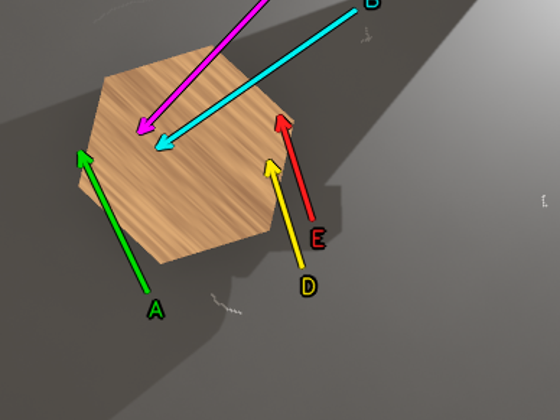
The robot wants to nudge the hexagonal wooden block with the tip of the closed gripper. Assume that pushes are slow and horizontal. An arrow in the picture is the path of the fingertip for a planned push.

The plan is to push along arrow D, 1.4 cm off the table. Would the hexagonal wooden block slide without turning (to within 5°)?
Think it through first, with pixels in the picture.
The push goes from [302, 266] to [269, 162].
In the picture, it goes mostly up.
The center of mass is at [187, 156].
The push's line passes right of the center of mass.
Pushing up, right of the center of mass, turns it counterclockwise.
Answer: No.
